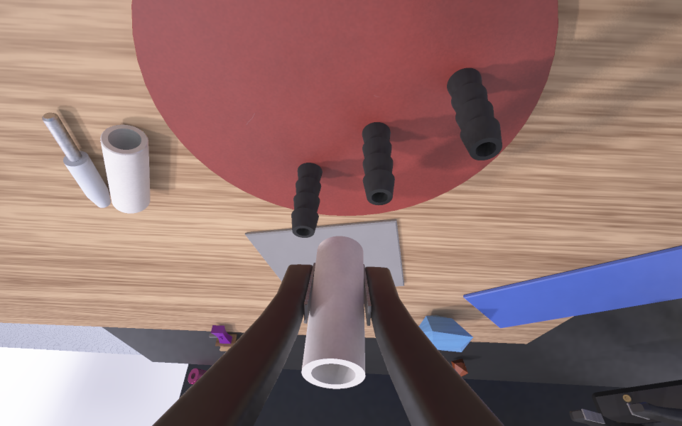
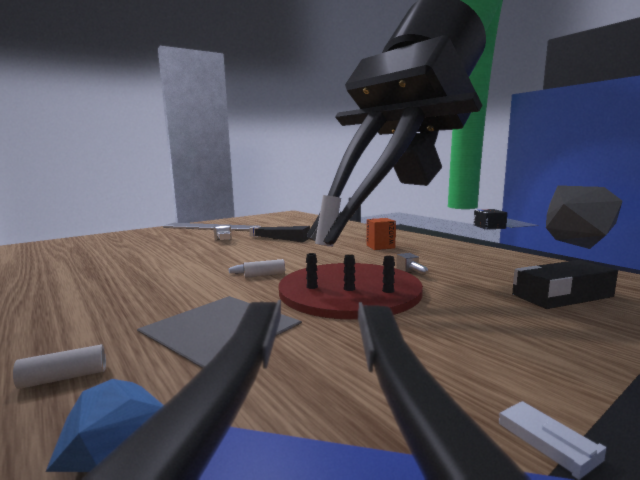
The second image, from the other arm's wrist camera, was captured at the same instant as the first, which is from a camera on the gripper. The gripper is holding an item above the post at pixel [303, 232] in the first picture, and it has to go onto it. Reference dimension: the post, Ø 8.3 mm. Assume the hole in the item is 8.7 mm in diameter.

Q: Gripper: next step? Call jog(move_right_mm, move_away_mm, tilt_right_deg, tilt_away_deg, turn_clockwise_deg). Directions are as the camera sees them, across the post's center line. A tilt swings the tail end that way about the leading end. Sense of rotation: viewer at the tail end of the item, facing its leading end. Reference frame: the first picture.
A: jog(-10.7, 3.5, 2, 14, 0)
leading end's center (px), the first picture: [340, 251]
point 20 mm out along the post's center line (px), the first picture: [296, 298]
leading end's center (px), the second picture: [324, 245]
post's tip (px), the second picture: [311, 254]
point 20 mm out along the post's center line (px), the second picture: [310, 225]
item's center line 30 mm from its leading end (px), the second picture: [331, 200]
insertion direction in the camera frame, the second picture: [0.02, 0.98, 0.22]
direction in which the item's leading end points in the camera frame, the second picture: [-0.16, 0.99, 0.05]
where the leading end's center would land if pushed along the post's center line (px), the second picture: [324, 256]
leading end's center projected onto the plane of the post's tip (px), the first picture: [341, 227]
